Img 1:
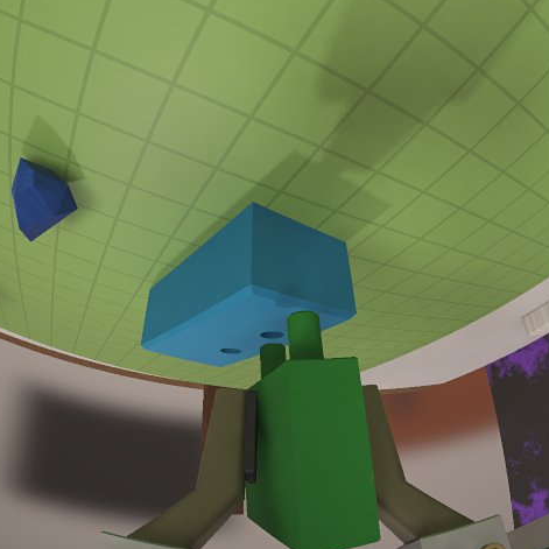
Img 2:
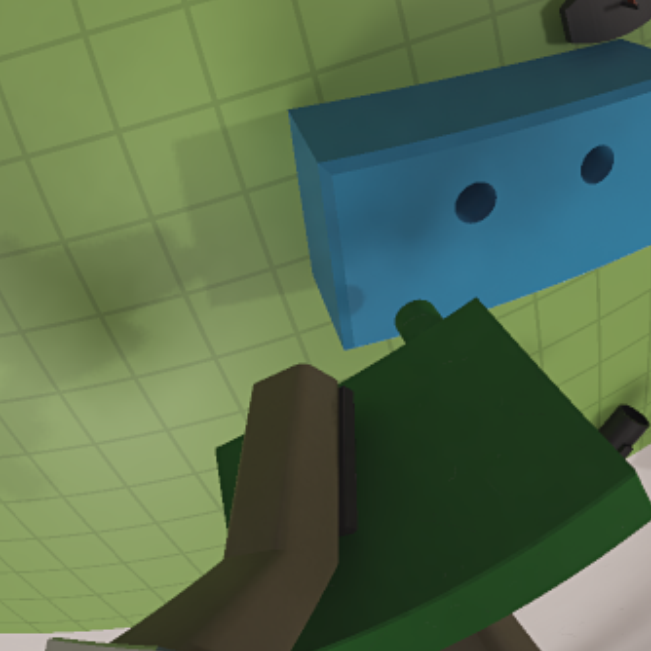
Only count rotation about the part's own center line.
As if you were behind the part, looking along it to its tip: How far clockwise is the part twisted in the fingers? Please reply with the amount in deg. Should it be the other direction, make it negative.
+15
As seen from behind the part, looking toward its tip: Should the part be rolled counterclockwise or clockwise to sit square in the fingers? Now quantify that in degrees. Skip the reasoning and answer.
15 degrees counterclockwise
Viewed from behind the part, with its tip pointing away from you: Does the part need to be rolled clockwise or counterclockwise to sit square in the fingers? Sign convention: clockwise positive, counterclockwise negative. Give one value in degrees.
-15
